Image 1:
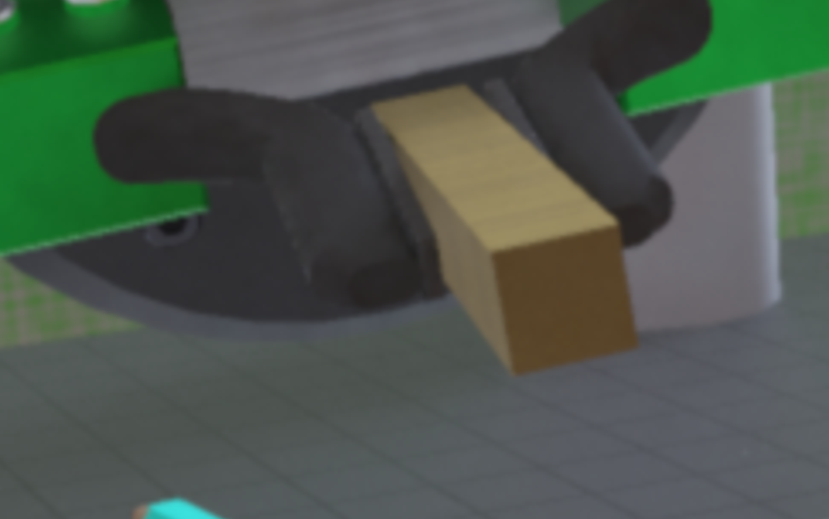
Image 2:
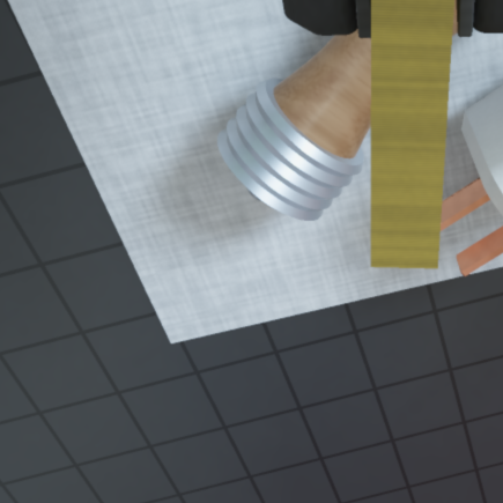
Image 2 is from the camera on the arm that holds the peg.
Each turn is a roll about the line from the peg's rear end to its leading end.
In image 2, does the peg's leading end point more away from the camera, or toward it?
Away

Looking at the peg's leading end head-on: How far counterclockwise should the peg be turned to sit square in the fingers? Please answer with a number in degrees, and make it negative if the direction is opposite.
0

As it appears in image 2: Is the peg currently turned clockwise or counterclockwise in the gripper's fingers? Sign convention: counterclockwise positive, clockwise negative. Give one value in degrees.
0
